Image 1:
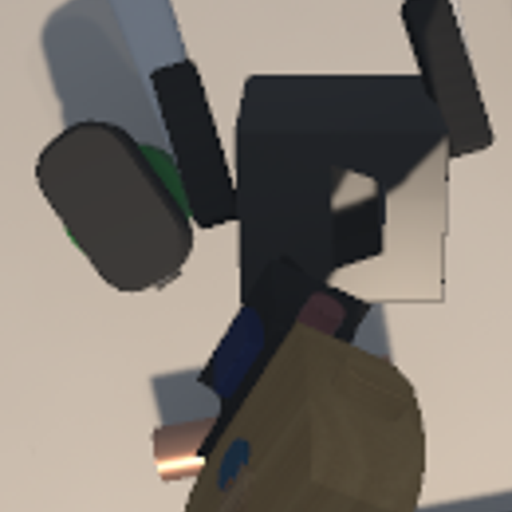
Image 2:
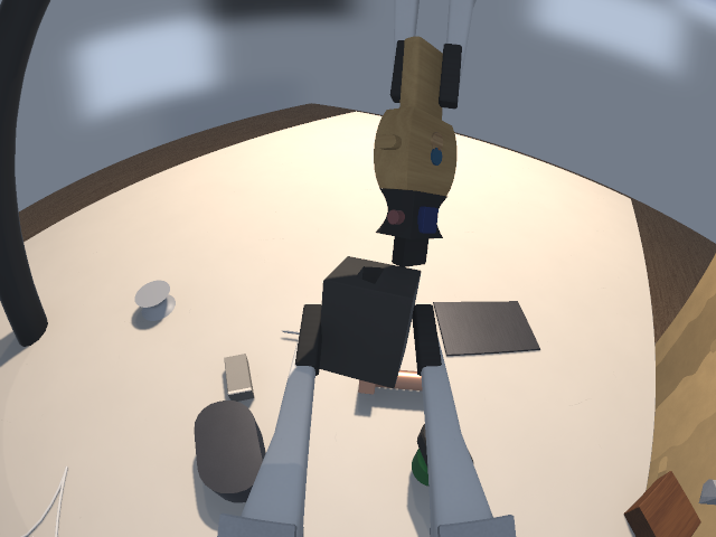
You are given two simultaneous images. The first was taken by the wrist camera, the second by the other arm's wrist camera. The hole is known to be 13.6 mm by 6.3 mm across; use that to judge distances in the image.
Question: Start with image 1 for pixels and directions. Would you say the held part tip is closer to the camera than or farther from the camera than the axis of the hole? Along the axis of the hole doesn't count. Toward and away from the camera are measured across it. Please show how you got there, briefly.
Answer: Image 1: tip at (279, 300), hole at (358, 219)
Image 2: tip at (407, 264), hole at (369, 273)
Let g be the gap along the axis, d the offset away from image 1's camera, and s the offset to the right in image 1
s ≈ -9.8 mm
In image 1 it looks 8.7 mm out along the axis: 0.33 g + 0.94 d + 0.1 s = 8.7
In image 2 it looks 4.4 mm out along the axis: 0.92 g + 0.38 d + 0.07 s = 4.4
Solving: g = 1.5 mm, d = 9.8 mm
So: Farther
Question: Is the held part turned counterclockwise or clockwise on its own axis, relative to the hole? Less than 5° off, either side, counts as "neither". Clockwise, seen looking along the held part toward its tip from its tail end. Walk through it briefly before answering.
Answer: Across its tip, its midline runs from (259, 291) to (299, 308)
Matched to the hole, that would run from (256, 301) to (302, 299)
So it's rolled about 29° clockwise
So: Clockwise
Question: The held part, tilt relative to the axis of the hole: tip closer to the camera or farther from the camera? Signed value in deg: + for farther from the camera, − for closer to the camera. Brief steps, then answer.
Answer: If it were straight, the held part would be seen about 23° from end-on
It's seen about 33° from end-on
Its tail end leans 33 - 23 = 10° farther from the camera, so its tip points closer to the camera
So: -10
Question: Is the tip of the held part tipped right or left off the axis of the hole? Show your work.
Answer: Tip at (279, 300)
30 mm back along its center line: (291, 459)
If it were straight, that would be at (273, 419)
The difference has a component of 16.7 px right
At about 9.93 px/mm, that's 16.7 / 9.93 = 1.7 mm
Its tail end leans asin(1.7 / 30) = 3° that way, so its tip points left
So: Left
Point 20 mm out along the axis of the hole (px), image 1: (366, 282)
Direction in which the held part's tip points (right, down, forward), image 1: [-0.01, -0.68, 0.73]
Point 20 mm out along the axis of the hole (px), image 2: (378, 207)
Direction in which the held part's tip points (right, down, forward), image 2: [-0.09, 0.97, 0.21]
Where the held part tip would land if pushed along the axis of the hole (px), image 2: (406, 268)
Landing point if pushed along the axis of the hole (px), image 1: (279, 295)
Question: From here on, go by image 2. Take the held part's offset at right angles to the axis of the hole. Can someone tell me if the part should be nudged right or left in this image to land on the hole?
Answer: It should be nudged left.
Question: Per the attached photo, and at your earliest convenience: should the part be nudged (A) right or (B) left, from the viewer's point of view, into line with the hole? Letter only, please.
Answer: B
